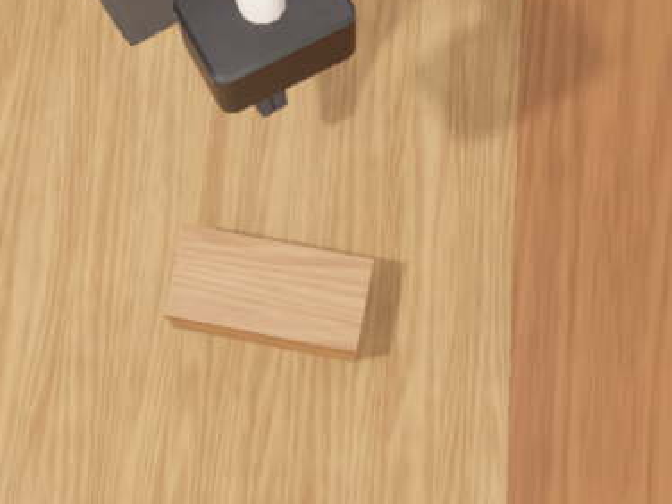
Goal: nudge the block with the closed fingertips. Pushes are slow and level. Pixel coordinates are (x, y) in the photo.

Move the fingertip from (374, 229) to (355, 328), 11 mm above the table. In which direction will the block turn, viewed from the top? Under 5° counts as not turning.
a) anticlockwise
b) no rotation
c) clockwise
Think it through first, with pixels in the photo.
In the photo, it goes mostly down.
The center of mass is at (270, 294). Projected to the push's height, it's at (271, 298).
The push's line passes right of the center of mass.
Pushing down, right of the center of mass, turns it clockwise.
Answer: c
